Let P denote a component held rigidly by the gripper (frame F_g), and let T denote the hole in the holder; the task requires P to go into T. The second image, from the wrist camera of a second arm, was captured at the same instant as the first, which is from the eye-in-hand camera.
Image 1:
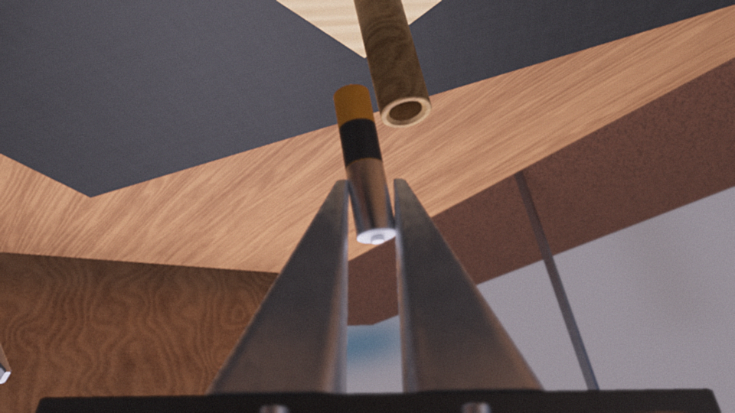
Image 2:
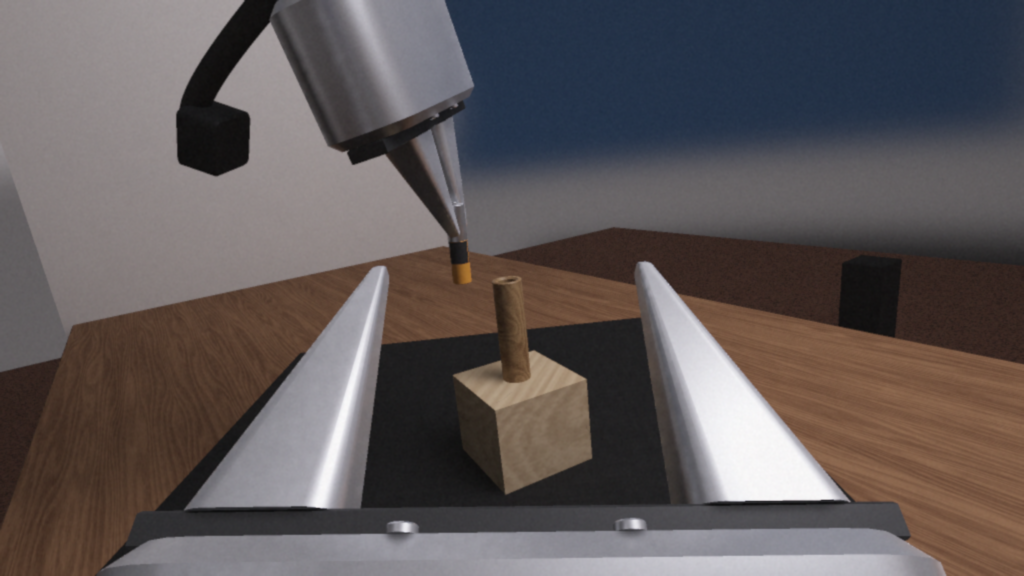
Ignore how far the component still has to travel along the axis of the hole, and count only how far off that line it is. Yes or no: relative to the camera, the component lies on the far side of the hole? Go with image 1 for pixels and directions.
No
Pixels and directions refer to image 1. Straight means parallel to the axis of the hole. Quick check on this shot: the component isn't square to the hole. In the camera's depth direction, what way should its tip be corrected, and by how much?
Away from the camera, 2°
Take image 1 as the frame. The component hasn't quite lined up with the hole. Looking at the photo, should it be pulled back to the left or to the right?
It should be pulled back to the right.
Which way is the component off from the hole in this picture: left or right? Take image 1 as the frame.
left
